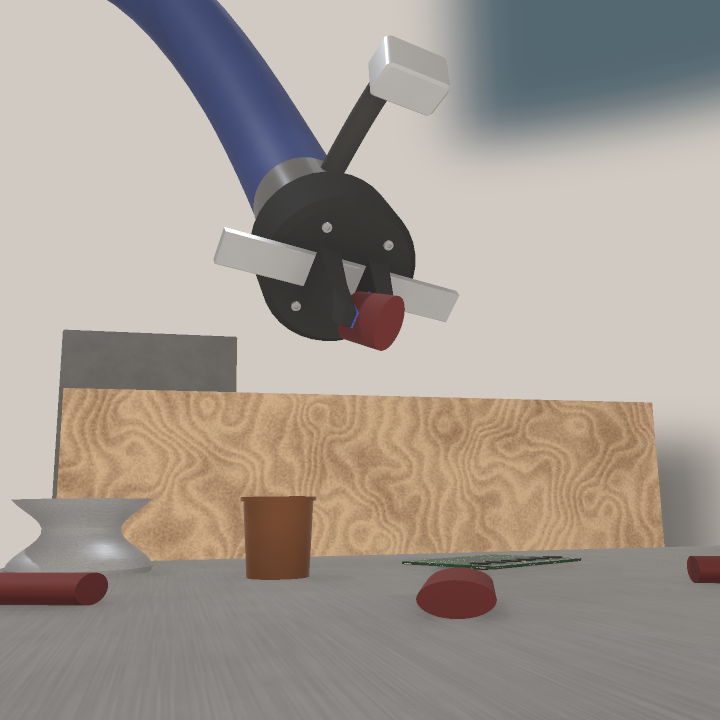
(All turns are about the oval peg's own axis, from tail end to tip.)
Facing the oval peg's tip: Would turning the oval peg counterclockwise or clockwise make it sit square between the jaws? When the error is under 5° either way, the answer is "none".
Counterclockwise

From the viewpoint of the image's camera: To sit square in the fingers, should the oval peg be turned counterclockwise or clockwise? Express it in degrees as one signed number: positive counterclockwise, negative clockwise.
8
